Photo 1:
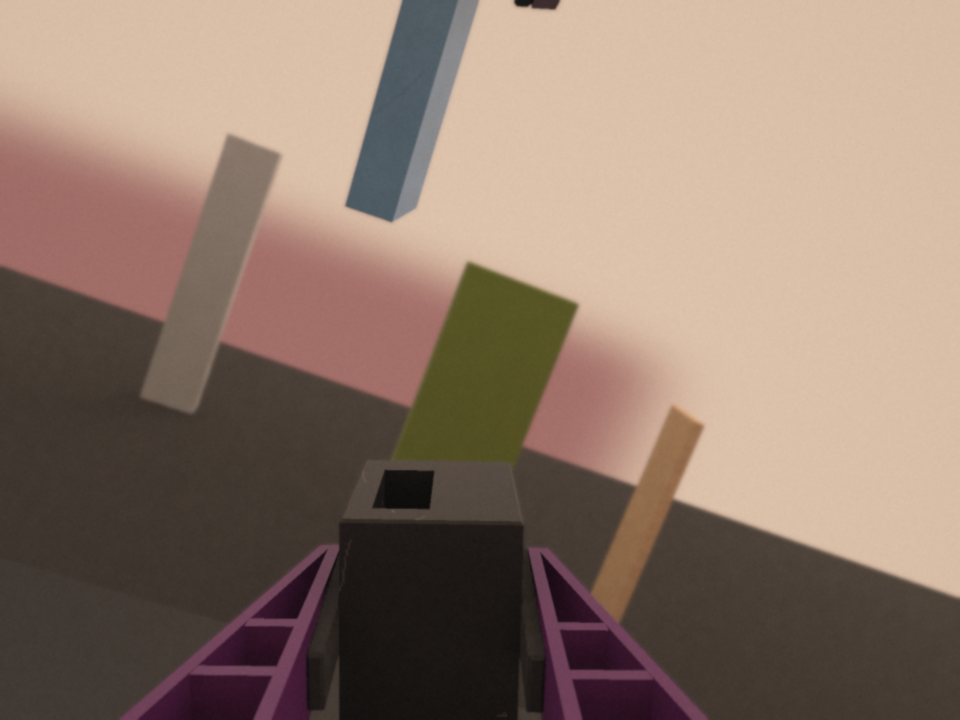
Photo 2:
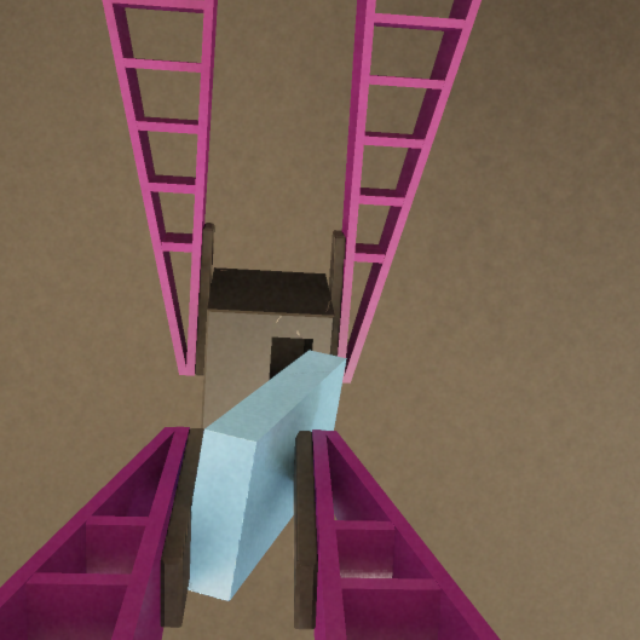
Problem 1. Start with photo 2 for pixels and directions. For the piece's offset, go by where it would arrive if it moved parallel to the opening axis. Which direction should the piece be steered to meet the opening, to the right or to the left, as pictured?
It should be steered to the left.

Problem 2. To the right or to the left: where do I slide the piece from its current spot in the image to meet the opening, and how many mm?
To the left, 5.0 mm

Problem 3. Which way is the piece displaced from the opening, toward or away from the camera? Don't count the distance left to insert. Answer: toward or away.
toward

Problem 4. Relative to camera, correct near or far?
Far

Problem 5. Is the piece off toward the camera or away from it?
toward

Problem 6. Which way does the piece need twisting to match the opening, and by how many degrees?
Counterclockwise, 5°

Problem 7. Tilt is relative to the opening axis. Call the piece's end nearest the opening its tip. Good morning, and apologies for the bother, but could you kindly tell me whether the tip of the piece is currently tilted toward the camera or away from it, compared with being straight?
Away

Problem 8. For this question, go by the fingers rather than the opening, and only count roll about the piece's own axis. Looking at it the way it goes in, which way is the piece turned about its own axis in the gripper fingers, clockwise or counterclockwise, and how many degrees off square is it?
8° clockwise

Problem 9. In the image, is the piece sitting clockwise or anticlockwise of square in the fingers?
clockwise

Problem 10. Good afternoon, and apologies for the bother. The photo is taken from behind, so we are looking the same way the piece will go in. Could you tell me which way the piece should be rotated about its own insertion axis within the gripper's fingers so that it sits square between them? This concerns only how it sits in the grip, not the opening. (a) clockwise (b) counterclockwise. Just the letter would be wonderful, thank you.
b

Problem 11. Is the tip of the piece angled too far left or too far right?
Too far right

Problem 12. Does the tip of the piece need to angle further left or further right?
Further left

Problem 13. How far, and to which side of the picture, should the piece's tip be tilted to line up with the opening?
15° to the left
